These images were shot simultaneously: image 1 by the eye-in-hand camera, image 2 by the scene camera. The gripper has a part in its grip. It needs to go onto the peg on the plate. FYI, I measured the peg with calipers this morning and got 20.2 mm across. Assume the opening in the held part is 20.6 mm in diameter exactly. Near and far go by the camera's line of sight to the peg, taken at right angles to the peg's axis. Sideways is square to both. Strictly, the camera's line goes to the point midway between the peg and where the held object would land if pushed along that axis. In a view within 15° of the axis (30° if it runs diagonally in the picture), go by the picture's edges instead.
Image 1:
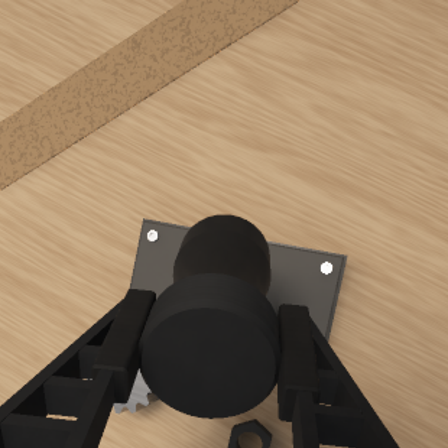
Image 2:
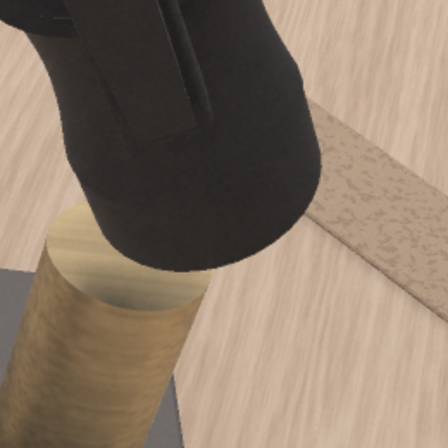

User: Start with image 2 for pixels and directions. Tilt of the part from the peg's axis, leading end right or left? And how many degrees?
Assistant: 24° right
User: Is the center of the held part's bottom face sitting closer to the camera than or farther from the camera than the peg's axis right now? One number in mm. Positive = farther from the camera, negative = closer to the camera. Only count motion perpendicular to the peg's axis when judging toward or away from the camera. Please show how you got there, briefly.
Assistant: Leading end at [204, 182], peg at [129, 253]
Gap along the axis ≈ 14.9 mm
Pushed straight on, it lands at [168, 276]
Its miss has a component of 10.2 px closer to the camera
Scale that way ≈ 5.32 px/mm
Offset = 10.2 / 5.32 = 1.9 mm
Answer: -1.9
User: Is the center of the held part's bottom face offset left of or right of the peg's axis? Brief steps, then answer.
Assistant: Leading end at [204, 182], peg at [129, 253]
Gap along the axis ≈ 14.9 mm
Pushed straight on, it lands at [168, 276]
Its miss has a component of 45.1 px right
Scale that way ≈ 8.47 px/mm
Offset = 45.1 / 8.47 = 5.3 mm
Answer: right
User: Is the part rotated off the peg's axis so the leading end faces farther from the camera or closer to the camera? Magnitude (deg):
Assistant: 20° farther
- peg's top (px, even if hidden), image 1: [217, 276]
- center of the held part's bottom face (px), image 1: [224, 258]
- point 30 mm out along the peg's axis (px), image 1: [199, 264]
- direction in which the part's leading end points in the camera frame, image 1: [0.10, -0.54, 0.84]
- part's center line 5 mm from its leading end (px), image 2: [195, 154]
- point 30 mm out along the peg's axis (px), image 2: [201, 50]
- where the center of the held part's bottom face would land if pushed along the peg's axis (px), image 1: [231, 264]
